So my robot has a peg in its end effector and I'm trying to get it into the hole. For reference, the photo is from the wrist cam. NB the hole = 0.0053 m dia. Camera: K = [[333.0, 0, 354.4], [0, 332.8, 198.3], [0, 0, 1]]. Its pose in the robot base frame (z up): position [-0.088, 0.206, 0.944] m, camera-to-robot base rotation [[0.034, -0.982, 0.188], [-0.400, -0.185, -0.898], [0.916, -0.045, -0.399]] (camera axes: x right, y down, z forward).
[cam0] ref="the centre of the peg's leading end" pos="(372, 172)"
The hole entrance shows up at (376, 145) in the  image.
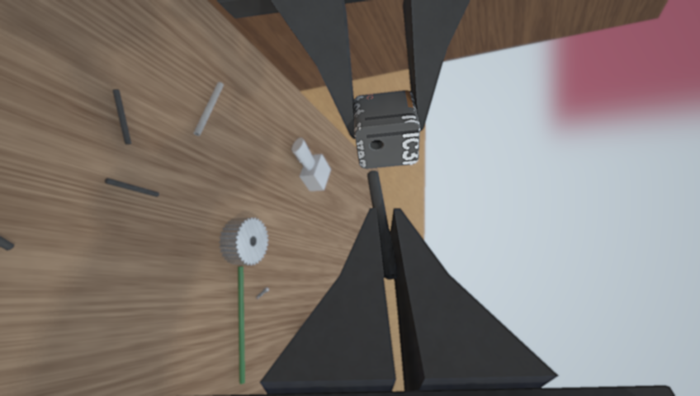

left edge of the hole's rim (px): (369, 145)
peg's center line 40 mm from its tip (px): (389, 269)
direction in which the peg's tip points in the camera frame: [-0.12, -0.85, 0.51]
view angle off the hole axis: 43°
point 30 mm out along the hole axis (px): (382, 204)
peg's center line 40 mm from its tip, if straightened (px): (379, 263)
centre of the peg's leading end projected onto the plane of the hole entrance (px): (371, 155)
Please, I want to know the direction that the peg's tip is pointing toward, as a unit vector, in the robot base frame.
[0.93, -0.25, -0.27]
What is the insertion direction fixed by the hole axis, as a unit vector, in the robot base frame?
[0.88, -0.41, -0.23]
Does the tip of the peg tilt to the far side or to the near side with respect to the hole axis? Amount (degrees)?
near side, 8°
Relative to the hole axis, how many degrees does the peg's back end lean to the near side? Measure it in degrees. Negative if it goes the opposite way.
-8
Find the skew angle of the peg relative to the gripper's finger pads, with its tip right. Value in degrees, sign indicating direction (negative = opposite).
-6
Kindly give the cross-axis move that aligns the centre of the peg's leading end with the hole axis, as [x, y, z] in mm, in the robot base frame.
[2.7, 3.8, 3.7]
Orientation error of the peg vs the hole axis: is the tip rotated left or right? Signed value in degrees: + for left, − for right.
5
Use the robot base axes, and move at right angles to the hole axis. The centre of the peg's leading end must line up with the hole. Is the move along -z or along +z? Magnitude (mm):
+z, 3.7 mm
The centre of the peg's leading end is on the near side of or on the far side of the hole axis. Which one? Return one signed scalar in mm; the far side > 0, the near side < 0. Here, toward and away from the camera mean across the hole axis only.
5.4
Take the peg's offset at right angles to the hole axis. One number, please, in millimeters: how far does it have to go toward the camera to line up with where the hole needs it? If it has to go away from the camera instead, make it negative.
+5.4 mm
